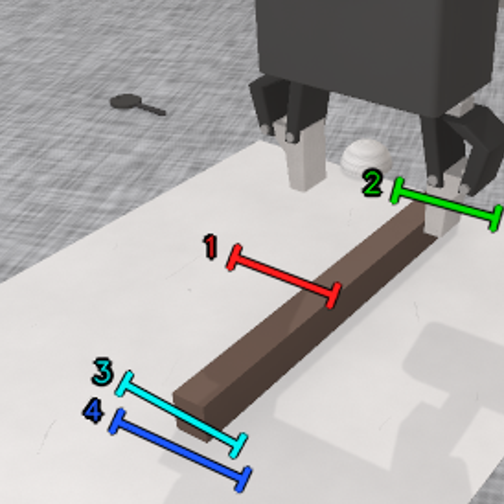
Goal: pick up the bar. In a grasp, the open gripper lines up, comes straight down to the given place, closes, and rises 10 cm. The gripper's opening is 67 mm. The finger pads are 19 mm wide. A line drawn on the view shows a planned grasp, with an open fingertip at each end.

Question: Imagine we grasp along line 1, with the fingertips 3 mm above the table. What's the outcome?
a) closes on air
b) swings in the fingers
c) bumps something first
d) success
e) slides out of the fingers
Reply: c
